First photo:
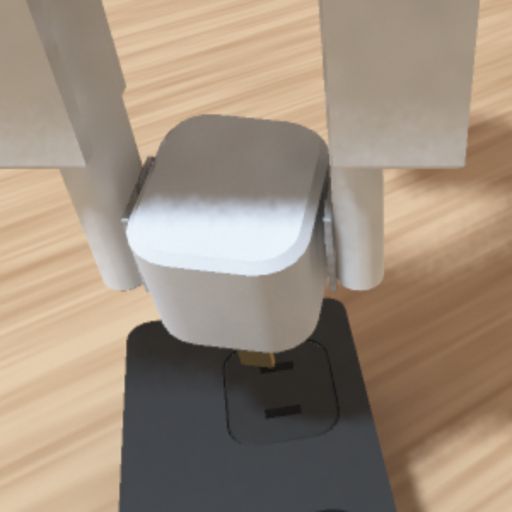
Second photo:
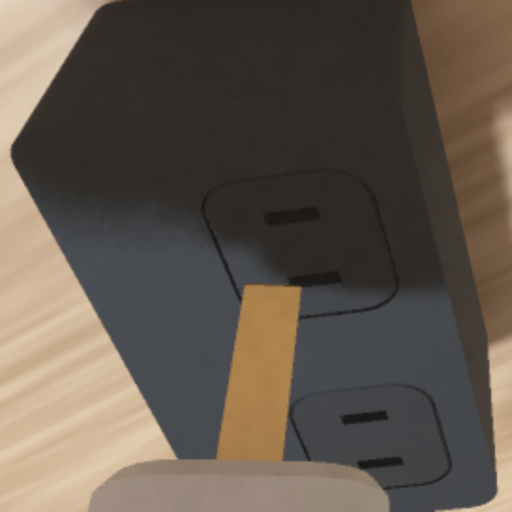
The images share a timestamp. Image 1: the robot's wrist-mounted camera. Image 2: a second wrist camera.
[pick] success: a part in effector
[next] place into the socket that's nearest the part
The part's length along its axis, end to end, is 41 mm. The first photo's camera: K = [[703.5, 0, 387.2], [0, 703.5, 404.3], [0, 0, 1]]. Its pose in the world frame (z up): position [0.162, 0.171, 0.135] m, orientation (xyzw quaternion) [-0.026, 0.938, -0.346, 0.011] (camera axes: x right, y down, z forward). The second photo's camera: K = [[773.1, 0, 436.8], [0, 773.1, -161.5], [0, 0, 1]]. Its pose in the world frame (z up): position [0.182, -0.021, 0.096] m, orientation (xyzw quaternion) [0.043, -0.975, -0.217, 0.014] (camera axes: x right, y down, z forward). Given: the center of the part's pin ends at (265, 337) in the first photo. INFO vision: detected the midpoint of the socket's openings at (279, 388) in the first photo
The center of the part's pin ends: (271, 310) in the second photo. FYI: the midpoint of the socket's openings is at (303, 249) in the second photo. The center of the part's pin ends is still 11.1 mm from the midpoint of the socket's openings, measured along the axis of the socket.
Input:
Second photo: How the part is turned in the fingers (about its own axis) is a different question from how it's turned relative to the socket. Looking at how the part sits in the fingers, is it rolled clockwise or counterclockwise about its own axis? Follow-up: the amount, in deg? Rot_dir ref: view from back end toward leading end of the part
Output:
7° clockwise

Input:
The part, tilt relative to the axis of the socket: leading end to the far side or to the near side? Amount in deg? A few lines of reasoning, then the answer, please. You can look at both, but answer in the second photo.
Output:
Leading end at (271, 310)
10 mm back along its center line: (257, 410)
If it were straight, that would be at (254, 401)
The difference has a component of 10.2 px to the far side
At about 5.51 px/mm, that's 10.2 / 5.51 = 1.9 mm
Its back end leans asin(1.9 / 10) = 11° that way, so its leading end points to the near side
So: 11° to the near side

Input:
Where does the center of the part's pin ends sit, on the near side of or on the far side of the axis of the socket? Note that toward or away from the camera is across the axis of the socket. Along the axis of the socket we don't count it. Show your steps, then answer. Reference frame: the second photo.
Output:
The second photo: leading end at (271, 310), socket at (303, 249)
The first photo: leading end at (265, 337), socket at (279, 388)
Let g be the gap along the axis, d the offset away from the second photo's camera, and s the offset to the right in the second photo
s ≈ -2.6 mm
In the second photo it looks 6.7 mm out along the axis: 0.8 g + 0.6 d + 0.01 s = 6.7
In the first photo it looks 10.6 mm out along the axis: 0.68 g - 0.68 d - 0.28 s = 10.6
Solving: g = 11.0 mm, d = -3.5 mm
So: Near side

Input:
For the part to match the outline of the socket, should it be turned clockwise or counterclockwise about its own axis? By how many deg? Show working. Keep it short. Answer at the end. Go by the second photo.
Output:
Across its leading end, its midline runs from (244, 309) to (298, 311)
Matched to the socket, that would run from (245, 313) to (297, 307)
So it's rolled about 19° clockwise
So: 19° counterclockwise

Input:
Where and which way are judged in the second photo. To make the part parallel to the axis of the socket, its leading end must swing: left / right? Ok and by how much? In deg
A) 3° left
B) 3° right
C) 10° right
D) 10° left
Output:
B

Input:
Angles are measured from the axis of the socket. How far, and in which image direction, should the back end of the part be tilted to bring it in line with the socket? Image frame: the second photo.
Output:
3° to the left

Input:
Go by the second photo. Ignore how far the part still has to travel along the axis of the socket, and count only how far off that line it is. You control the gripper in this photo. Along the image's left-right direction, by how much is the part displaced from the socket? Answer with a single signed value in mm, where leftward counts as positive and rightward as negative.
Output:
+2.6 mm

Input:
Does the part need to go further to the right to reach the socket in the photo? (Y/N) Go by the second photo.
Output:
Y
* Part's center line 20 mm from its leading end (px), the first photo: (250, 272)
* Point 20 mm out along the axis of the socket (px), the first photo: (267, 317)
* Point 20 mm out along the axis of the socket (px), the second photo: (276, 412)
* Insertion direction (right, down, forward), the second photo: [-0.01, -0.42, 0.91]
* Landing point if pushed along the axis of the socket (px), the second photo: (287, 228)
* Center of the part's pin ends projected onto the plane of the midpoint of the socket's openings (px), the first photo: (272, 375)
